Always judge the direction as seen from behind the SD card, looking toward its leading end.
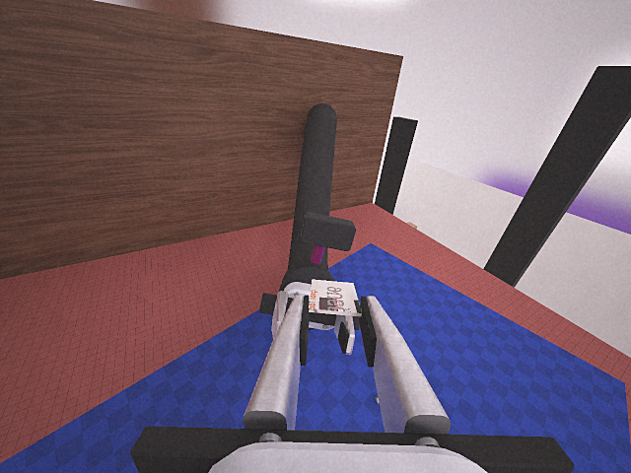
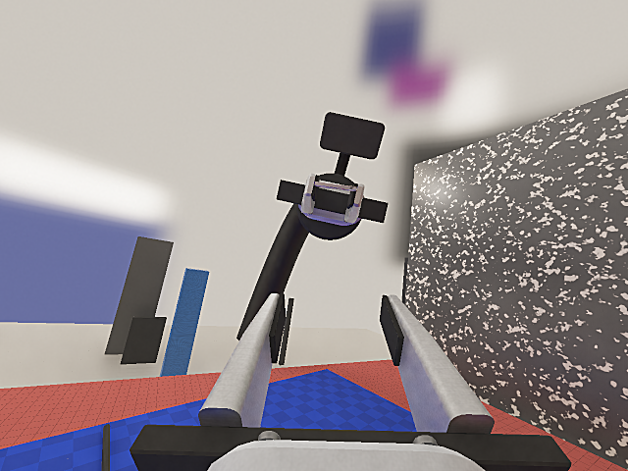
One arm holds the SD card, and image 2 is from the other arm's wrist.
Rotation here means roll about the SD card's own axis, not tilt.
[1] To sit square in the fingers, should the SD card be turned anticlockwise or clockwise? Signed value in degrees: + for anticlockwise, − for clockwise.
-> 4.8
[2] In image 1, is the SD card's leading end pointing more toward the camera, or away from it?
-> away
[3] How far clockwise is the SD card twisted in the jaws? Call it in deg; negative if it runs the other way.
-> 4.8
